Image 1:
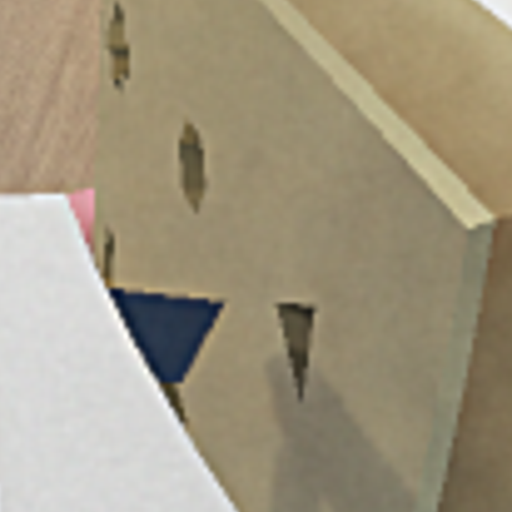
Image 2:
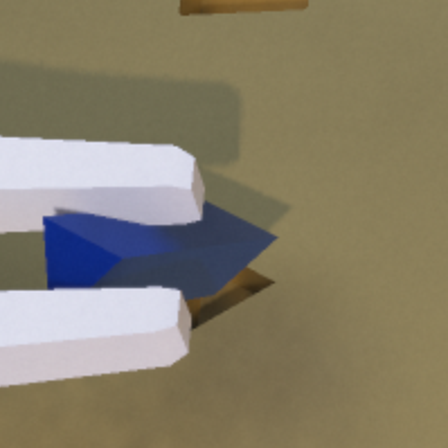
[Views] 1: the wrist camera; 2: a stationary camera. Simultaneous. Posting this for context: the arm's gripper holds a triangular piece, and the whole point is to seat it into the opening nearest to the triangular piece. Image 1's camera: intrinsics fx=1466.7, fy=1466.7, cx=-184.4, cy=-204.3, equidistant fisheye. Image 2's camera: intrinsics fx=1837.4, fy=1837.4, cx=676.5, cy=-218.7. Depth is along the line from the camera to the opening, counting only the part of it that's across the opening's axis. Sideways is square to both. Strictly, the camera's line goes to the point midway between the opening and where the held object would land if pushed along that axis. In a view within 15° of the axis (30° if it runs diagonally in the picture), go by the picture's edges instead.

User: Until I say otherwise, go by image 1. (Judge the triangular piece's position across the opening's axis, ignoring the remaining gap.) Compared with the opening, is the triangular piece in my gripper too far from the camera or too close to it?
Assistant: It's too far from the camera.

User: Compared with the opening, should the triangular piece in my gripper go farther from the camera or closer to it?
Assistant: It should go closer to the camera.

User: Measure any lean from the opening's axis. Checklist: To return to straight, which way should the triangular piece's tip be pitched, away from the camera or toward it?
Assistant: The tip should be pitched 32.6° toward the camera.

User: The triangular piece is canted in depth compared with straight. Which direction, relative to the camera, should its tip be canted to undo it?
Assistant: Toward the camera

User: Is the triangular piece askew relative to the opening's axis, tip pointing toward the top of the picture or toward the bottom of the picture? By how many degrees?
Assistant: Down, 8.0 degrees
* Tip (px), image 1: [187, 328]
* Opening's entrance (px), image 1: [297, 337]
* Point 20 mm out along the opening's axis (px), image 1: [112, 361]
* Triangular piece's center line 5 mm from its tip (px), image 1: [155, 325]
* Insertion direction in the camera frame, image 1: [1.00, -0.05, 0.04]
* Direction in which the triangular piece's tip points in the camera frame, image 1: [0.83, 0.30, 0.47]
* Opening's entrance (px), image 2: [212, 285]
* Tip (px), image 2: [232, 244]
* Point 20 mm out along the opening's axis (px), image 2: [171, 211]
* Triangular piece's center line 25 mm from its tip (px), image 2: [85, 264]
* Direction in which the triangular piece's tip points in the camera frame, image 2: [0.35, 0.15, 0.92]
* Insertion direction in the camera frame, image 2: [0.02, 0.61, 0.79]
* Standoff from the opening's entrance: 10.7 mm
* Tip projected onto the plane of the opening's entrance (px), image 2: [252, 282]
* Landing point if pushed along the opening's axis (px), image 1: [283, 316]

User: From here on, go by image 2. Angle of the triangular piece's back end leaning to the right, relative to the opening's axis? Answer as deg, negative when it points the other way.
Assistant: -31.4

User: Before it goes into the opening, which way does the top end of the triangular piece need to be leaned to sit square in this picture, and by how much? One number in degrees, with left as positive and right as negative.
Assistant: -31.4°
